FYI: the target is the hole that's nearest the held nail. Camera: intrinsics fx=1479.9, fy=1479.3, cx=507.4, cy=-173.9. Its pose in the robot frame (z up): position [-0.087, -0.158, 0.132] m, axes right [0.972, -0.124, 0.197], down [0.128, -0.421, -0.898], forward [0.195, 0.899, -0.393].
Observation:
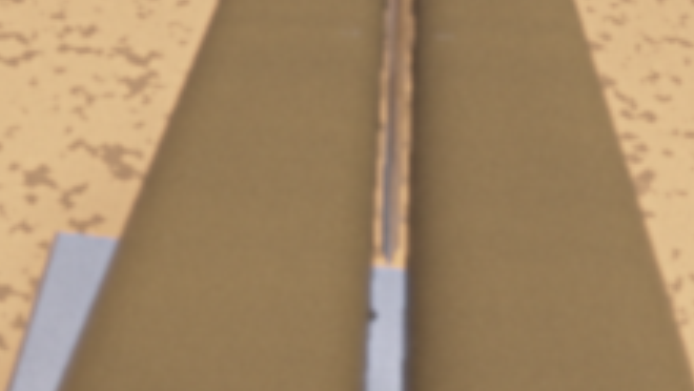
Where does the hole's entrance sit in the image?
[365, 314]

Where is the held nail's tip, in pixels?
[389, 265]

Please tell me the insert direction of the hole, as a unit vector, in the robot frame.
[0.00, 0.00, -1.00]

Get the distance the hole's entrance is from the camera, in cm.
15.1 cm

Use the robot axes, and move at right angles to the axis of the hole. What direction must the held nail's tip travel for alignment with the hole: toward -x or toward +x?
-x

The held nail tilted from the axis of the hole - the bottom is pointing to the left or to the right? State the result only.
Right

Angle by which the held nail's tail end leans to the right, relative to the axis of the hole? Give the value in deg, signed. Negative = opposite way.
-6.9

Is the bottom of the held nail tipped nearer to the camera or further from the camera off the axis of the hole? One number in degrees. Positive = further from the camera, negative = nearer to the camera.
+6.5

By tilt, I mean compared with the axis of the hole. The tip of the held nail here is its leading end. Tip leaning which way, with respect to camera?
Away from the camera.

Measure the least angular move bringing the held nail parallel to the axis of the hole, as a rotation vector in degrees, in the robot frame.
[-5, 8, 0]

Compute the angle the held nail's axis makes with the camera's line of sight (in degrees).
43.7 degrees

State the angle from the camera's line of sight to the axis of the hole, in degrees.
47.9 degrees

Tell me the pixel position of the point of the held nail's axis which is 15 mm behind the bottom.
[394, 143]

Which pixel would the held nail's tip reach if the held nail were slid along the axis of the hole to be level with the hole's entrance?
[375, 327]

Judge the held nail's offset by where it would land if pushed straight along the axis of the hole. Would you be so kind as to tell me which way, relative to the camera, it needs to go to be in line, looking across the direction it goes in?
Away from the camera

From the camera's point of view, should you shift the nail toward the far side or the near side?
The far side

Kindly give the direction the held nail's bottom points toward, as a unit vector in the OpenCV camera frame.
[-0.07, 0.87, 0.49]

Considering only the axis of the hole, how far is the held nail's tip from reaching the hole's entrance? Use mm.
7.6 mm
